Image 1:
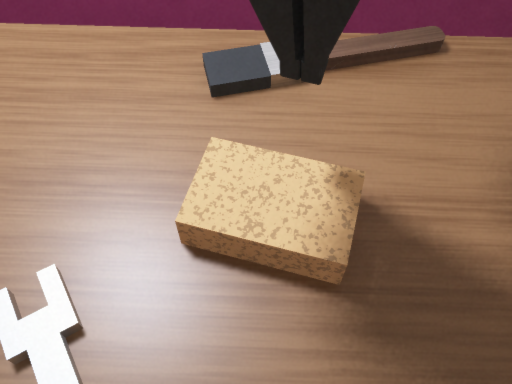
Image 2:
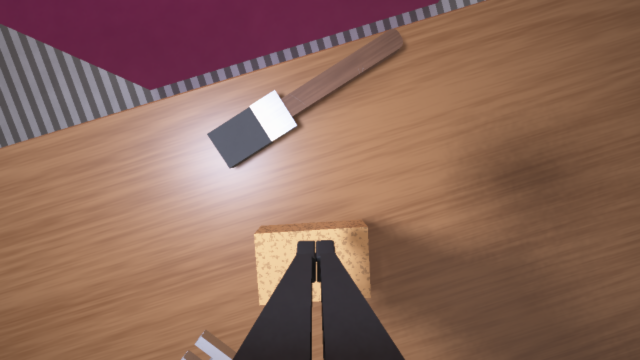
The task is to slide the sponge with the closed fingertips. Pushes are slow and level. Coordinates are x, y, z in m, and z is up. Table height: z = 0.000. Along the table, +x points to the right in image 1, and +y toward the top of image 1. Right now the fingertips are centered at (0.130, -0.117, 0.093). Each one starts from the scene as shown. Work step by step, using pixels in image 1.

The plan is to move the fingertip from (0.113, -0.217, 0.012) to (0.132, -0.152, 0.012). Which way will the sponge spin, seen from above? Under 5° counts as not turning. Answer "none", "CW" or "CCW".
Center of mass: (272, 207)
Path: (270, 318) to (299, 212)
Looking along the push, its line passes 0.016 m right of the center of mass.
Pushing on the right turns it counterclockwise.
Answer: CCW

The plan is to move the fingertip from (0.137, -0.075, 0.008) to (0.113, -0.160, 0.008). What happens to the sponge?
Center of mass: (272, 207)
Path: (301, 118) to (267, 225)
The line of the push goes through the center of mass.
That leaves almost no lever to turn it.
Answer: It slides along with almost no turn.

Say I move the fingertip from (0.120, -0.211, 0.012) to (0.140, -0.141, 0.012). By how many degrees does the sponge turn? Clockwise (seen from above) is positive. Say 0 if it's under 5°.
Center of mass: (272, 207)
Path: (283, 306) to (312, 196)
Looking along the push, its line passes 0.021 m right of the center of mass.
Pushing on the right turns it counterclockwise.
Answer: -38

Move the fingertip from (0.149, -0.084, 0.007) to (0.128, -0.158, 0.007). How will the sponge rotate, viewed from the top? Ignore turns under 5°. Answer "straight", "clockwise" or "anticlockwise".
Center of mass: (272, 207)
Path: (319, 130) to (293, 223)
Looking along the push, its line passes 0.014 m left of the center of mass.
Pushing on the left turns it clockwise.
Answer: clockwise

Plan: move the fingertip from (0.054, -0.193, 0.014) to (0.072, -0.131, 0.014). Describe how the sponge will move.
Center of mass: (272, 207)
Path: (162, 274) to (201, 181)
Looking along the push, its line passes 0.047 m left of the center of mass.
Pushing on the left turns it clockwise.
Answer: It slides, and turns clockwise by about 35° (seen from above).

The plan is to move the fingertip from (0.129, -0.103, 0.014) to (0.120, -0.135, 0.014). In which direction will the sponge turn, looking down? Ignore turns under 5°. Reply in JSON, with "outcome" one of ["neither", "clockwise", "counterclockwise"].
Center of mass: (272, 207)
Path: (292, 144) to (279, 185)
The line of the push goes through the center of mass.
That leaves almost no lever to turn it.
Answer: {"outcome": "neither"}

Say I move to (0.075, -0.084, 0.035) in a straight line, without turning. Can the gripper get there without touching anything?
Path of the gripper's tip: (304, 67) to (207, 100)
Height above the table: 0.093 m to 0.035 m
Nothing is in the way.
Answer: Yes.

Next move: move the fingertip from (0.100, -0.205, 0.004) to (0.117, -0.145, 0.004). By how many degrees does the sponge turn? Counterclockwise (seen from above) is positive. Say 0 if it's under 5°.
Center of mass: (272, 207)
Path: (245, 301) to (274, 207)
The line of the push goes through the center of mass.
That leaves almost no lever to turn it.
Answer: 0
